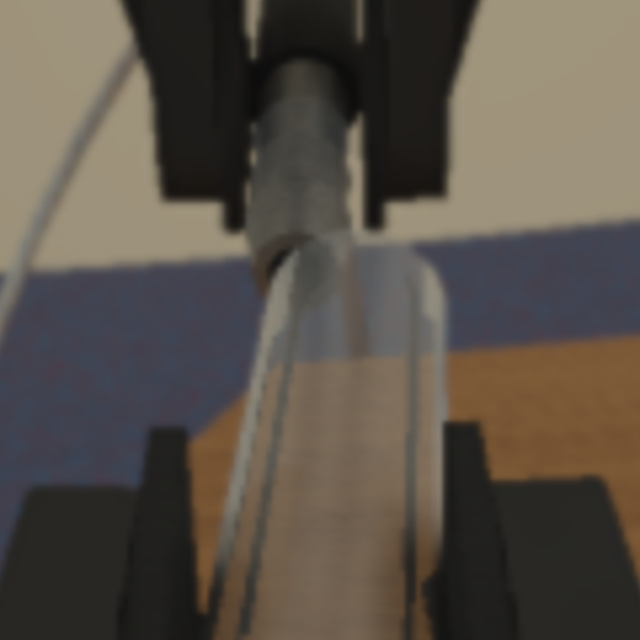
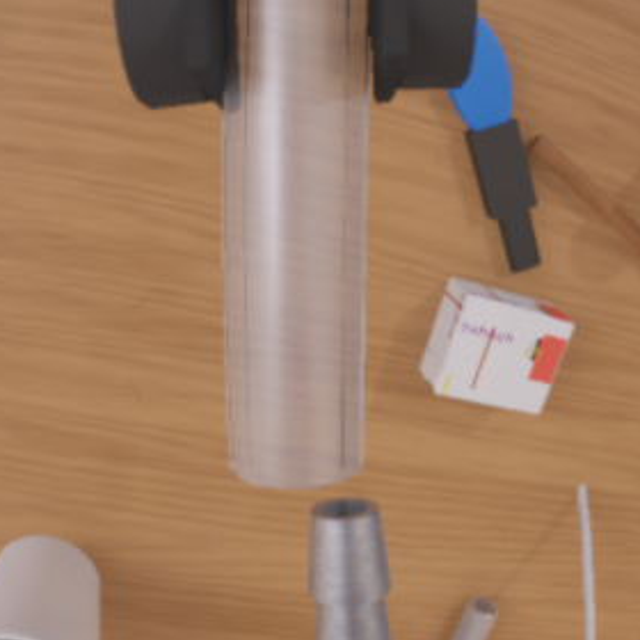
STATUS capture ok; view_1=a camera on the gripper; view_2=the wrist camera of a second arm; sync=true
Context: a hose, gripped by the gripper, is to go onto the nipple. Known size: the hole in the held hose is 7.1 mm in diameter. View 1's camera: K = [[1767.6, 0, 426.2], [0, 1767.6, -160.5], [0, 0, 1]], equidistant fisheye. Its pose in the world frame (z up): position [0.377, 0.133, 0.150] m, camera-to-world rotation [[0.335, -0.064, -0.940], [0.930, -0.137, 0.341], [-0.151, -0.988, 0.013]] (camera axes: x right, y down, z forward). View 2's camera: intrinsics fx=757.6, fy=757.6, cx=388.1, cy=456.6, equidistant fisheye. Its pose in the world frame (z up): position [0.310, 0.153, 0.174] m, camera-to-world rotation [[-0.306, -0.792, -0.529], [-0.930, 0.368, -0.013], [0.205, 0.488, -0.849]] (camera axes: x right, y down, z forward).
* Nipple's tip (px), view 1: x=296, y=273
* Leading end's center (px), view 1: x=356, y=308
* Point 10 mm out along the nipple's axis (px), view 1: x=293, y=355
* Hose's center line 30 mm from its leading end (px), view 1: x=328, y=612
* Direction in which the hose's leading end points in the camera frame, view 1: [0.00, -0.18, 0.98]
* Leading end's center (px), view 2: x=296, y=467
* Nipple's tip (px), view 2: x=344, y=508
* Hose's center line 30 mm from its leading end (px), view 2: x=297, y=55
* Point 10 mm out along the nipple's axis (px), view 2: x=337, y=377
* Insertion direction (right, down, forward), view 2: [0.04, 0.96, 0.29]
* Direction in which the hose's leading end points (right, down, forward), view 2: [-0.02, 0.95, 0.32]
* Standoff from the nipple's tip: 3.2 mm
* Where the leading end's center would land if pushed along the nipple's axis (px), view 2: x=299, y=507
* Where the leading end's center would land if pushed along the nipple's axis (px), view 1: x=356, y=282
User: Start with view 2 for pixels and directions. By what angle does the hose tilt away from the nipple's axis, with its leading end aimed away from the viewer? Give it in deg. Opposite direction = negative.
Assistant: 2.3
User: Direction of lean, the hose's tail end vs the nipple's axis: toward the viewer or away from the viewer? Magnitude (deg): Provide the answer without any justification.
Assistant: Toward, 2.3°
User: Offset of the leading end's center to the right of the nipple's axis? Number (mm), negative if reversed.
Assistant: -3.4
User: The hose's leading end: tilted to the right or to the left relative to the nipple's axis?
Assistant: Left
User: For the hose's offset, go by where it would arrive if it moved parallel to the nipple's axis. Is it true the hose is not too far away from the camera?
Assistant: No
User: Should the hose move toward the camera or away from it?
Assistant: toward
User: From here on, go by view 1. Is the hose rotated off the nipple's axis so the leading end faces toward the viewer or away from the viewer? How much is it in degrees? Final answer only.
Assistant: Away, 2.1°
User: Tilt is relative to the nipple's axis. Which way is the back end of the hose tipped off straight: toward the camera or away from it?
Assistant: The back end is tipped toward the camera.
